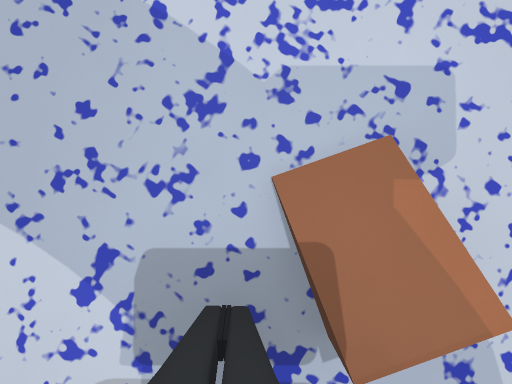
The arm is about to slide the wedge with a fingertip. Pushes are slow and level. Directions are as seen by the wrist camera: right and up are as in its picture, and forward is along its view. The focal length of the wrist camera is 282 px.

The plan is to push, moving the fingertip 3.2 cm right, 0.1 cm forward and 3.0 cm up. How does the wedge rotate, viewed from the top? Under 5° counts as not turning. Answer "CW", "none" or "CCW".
CW

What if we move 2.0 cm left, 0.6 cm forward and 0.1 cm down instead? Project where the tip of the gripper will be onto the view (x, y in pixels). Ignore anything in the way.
[178, 310]
